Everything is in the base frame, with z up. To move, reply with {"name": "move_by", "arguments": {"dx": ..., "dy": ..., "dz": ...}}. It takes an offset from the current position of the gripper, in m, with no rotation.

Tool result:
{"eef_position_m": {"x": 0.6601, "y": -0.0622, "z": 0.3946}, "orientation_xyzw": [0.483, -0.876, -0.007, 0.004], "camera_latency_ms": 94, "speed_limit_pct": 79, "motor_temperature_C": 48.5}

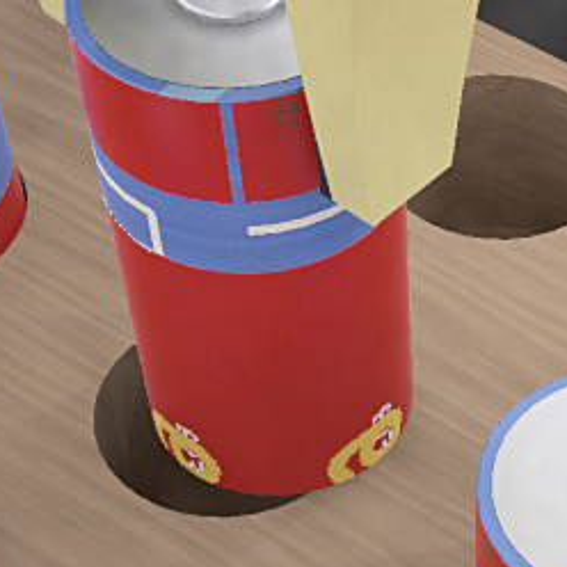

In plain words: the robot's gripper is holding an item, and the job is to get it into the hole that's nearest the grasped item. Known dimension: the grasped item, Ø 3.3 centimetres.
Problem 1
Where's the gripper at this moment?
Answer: {"x": 0.6601, "y": -0.0622, "z": 0.3946}

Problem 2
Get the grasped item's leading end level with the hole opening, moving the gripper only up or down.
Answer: {"name": "move_by", "arguments": {"dx": 0.0000, "dy": 0.0000, "dz": -0.0008}}

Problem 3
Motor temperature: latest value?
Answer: 48.5 C
